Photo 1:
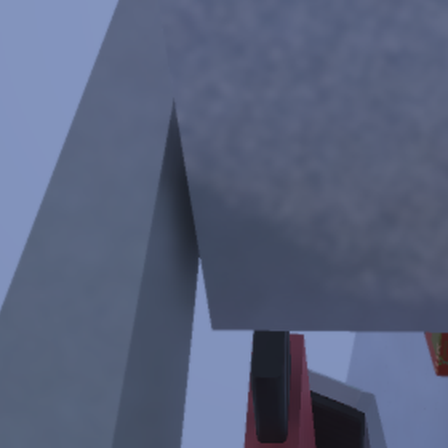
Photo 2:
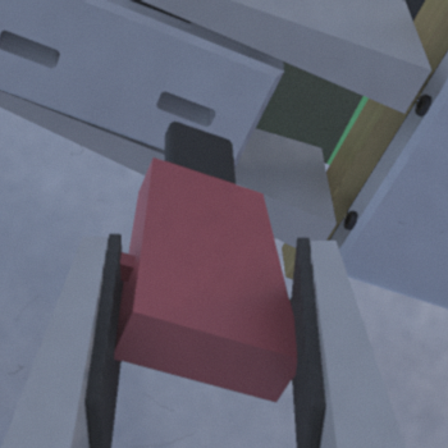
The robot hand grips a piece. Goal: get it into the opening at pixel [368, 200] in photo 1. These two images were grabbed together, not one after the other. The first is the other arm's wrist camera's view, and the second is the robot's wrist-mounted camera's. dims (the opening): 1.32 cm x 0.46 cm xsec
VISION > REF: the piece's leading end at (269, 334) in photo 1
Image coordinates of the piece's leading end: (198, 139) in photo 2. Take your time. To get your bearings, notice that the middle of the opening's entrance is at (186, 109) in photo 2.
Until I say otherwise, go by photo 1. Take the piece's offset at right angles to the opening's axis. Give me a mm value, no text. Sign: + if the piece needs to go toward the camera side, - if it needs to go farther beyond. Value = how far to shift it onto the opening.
2.2

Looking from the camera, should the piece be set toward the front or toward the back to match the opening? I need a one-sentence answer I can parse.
It should be set toward the front.

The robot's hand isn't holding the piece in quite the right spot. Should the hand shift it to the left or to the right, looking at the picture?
It should shift it to the right.

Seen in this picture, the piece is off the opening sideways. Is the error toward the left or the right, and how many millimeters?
Toward the left, 12.6 mm

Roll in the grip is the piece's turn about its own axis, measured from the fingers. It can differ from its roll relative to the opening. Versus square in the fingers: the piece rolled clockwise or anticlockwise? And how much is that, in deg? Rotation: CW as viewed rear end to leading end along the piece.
clockwise, 21°

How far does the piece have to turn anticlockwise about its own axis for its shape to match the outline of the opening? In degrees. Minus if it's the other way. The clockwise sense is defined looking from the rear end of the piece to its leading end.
0

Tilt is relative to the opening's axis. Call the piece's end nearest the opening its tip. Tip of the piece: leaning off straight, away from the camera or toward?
Away

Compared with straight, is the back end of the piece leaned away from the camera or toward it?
Toward the camera

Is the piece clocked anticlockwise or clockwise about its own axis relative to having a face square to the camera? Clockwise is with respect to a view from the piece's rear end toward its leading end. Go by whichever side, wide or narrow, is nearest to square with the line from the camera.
anticlockwise

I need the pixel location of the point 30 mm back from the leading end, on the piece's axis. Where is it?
(277, 439)

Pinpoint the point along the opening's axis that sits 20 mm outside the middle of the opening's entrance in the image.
(366, 291)

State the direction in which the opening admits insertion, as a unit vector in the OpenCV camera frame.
[0.00, -0.69, -0.72]

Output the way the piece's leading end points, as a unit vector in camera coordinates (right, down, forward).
[0.00, -0.73, -0.69]

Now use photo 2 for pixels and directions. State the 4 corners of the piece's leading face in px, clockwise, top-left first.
(172, 119), (232, 140), (224, 158), (164, 137)

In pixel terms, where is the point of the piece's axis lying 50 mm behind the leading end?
(206, 312)

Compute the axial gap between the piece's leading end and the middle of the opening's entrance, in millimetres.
34.1 mm

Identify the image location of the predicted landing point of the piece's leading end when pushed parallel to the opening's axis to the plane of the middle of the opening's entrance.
(201, 57)

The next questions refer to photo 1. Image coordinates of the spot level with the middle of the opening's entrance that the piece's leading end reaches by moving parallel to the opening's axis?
(255, 188)
